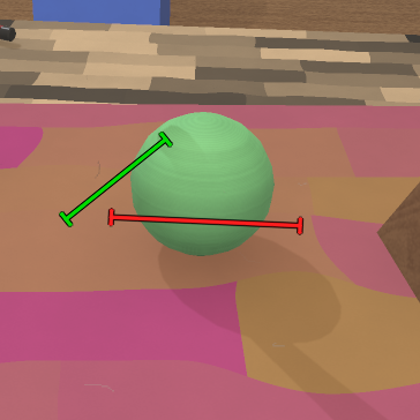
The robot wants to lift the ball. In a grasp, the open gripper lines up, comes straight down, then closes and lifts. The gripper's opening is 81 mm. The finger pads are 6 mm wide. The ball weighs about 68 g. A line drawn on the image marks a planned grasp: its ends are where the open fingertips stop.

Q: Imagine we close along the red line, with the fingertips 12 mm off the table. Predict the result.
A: It's held firmly, and lifts cleanly.
